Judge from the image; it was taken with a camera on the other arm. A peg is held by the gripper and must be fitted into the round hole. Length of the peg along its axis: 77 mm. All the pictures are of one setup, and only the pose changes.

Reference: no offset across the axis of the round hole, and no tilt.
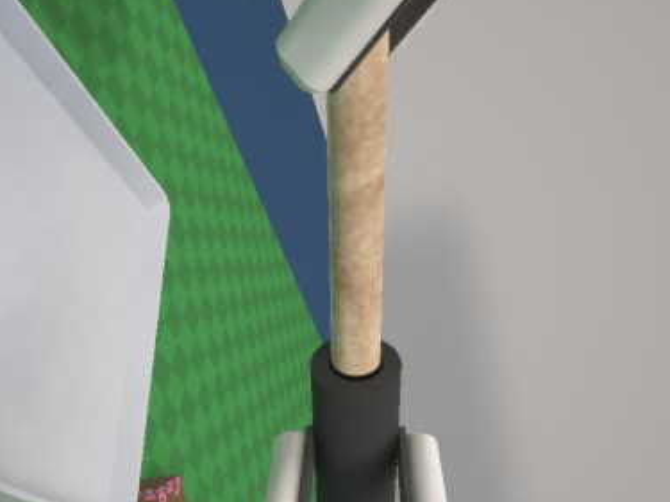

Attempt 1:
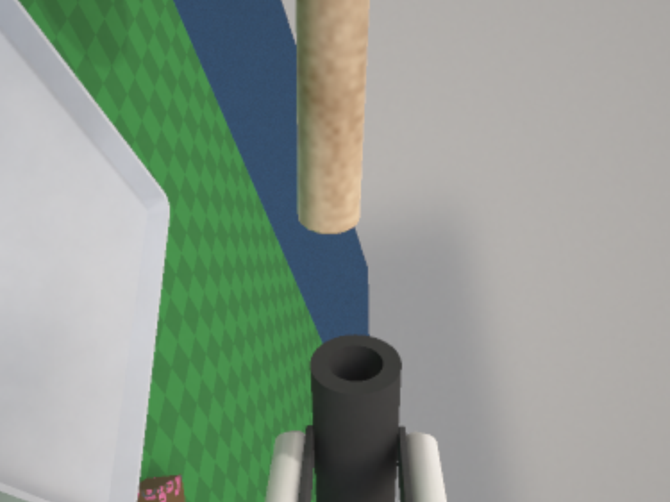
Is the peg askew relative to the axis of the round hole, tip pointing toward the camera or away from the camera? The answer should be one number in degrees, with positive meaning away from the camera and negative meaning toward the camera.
1
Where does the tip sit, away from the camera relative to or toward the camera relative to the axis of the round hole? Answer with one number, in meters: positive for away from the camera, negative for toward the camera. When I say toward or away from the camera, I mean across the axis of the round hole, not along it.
-0.0086
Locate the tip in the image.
(328, 220)
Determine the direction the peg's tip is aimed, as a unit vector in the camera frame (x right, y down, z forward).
[-0.01, 0.83, 0.55]

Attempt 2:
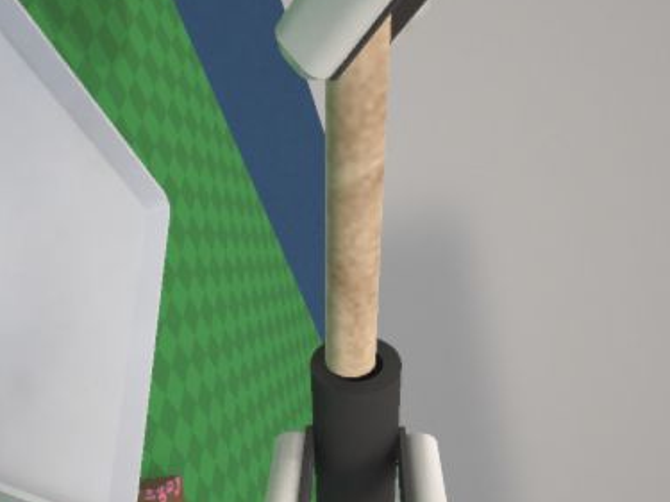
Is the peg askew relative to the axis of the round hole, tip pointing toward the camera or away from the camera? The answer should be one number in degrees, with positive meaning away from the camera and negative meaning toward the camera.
-2
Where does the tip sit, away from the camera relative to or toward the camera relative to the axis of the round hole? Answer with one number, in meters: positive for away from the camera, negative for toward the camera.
-0.0025
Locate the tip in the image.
(350, 363)
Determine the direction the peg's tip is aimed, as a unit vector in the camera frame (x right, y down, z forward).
[0.00, 0.86, 0.51]

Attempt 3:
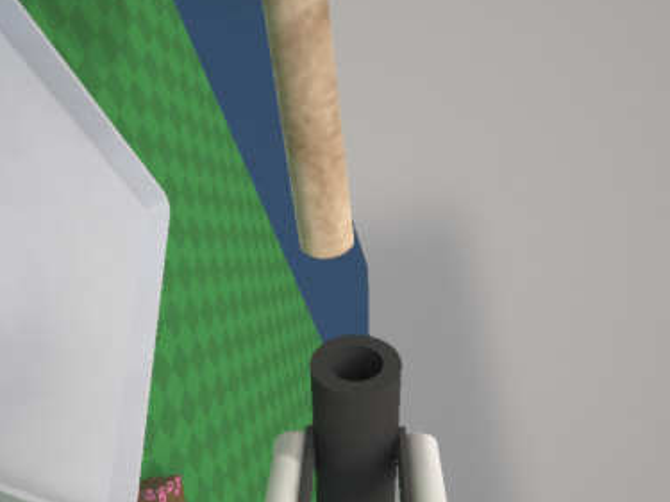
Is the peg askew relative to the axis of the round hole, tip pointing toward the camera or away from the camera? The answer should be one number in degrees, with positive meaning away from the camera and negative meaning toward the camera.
0
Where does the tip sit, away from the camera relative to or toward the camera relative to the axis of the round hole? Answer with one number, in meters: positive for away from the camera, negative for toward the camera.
-0.0004
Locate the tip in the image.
(327, 246)
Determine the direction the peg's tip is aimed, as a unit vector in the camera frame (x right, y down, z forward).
[0.11, 0.84, 0.53]

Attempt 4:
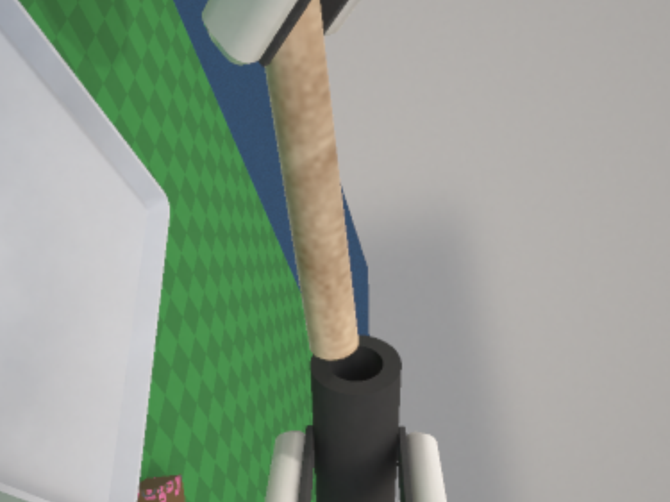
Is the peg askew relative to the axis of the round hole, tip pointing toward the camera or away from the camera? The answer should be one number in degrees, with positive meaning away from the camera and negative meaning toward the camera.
-1
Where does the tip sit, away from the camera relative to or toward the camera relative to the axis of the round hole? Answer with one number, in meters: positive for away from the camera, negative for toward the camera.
-0.0008
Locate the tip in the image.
(334, 346)
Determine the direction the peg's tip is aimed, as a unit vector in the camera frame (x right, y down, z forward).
[0.11, 0.85, 0.51]
